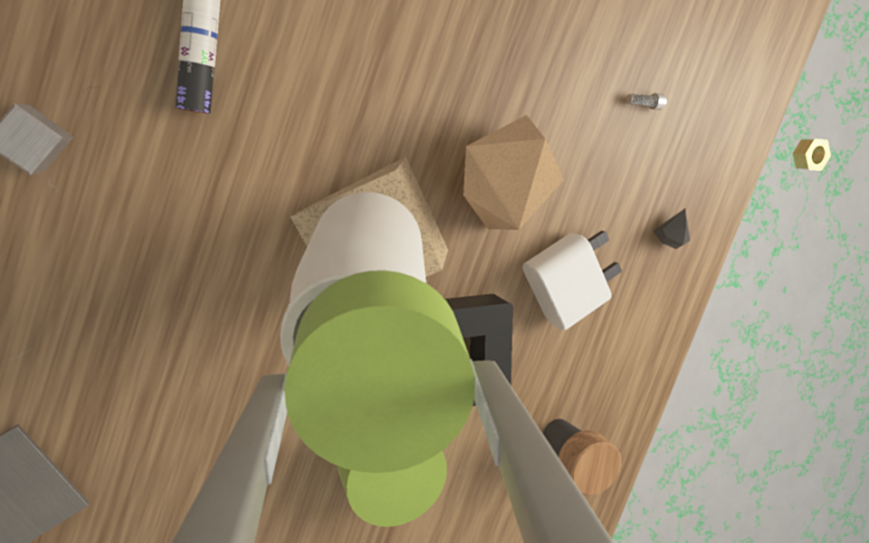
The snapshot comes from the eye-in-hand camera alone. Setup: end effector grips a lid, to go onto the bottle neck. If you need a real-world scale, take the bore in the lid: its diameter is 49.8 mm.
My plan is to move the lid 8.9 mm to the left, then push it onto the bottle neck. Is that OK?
No. Swing the lid's rear end 3° to the left and 2° further from the camera, pivoting on its leading end. Then make that move, and slide it straight on.
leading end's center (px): [379, 346]
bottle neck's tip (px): [352, 341]
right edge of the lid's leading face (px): [458, 352]
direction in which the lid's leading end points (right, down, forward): [-0.11, -0.32, 0.94]
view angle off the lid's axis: 27°
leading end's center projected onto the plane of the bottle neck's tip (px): [379, 343]
